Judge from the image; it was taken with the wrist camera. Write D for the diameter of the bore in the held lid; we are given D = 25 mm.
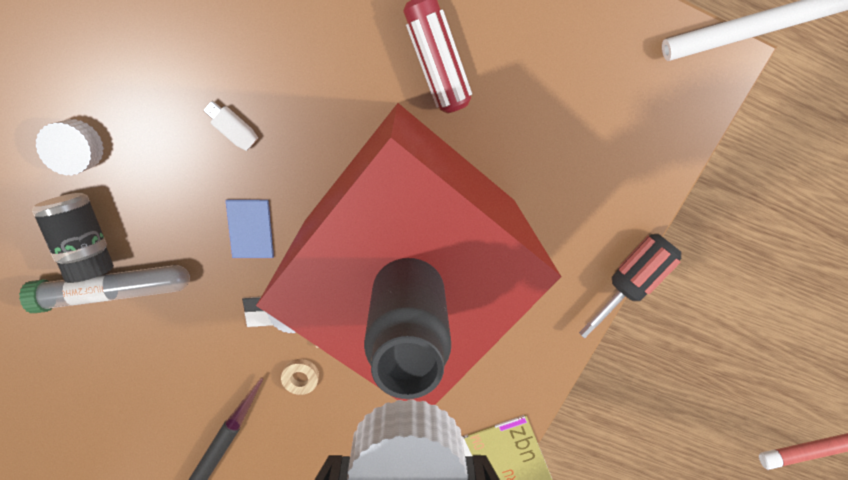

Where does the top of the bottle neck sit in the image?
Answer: [407, 369]
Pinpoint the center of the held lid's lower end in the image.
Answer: [407, 445]
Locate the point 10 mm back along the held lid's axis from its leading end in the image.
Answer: [407, 473]
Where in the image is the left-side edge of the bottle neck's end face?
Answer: [372, 369]
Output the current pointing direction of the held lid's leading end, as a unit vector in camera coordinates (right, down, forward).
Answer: [-0.03, -0.36, 0.93]
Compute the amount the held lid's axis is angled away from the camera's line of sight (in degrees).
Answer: 40 deg
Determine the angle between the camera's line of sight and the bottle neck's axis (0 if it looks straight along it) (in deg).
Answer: 33 deg
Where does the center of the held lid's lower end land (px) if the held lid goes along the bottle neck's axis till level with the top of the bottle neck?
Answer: [408, 371]
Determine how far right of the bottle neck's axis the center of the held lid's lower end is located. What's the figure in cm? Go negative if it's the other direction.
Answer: 0.0
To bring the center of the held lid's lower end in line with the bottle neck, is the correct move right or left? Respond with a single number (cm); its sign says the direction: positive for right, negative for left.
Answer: 0.0
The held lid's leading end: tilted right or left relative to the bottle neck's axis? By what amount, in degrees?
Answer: 0 deg
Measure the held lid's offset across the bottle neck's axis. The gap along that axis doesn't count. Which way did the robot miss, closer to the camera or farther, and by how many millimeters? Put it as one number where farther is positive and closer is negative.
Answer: +1 mm
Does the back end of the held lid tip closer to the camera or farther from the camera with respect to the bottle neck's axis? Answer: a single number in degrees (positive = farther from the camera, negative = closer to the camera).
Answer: 0
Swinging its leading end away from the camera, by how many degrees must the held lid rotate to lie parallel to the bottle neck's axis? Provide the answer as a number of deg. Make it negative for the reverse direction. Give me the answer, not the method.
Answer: 0
